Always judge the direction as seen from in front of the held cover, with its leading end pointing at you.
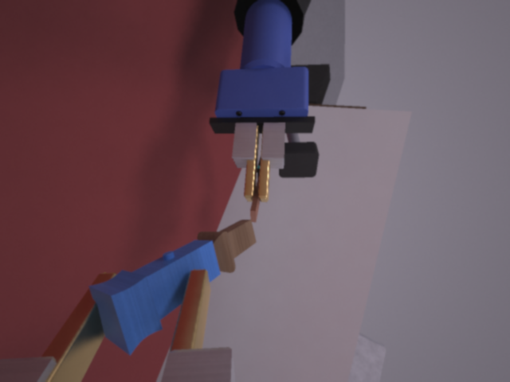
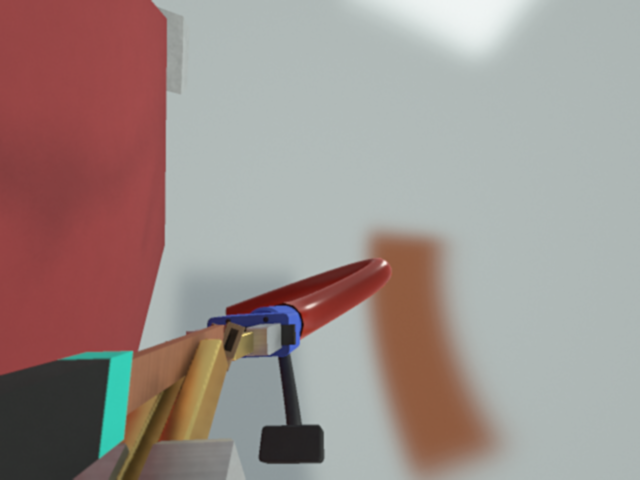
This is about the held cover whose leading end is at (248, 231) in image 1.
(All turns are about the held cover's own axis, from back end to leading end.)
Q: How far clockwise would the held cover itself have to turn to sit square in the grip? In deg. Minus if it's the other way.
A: -15

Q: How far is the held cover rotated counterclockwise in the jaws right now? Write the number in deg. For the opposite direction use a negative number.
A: -15
